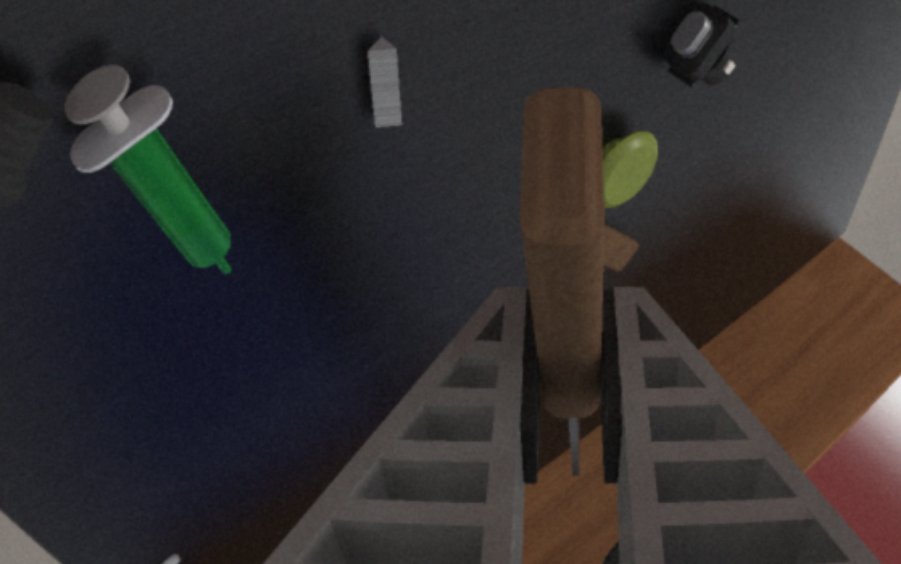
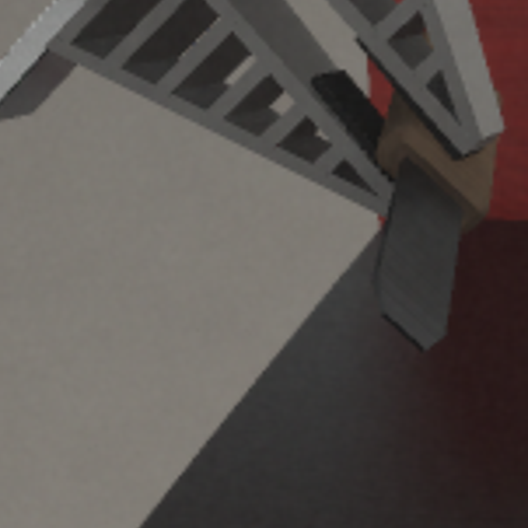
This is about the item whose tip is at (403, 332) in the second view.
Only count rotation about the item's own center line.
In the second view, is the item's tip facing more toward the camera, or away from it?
toward
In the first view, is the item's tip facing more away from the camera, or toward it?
away
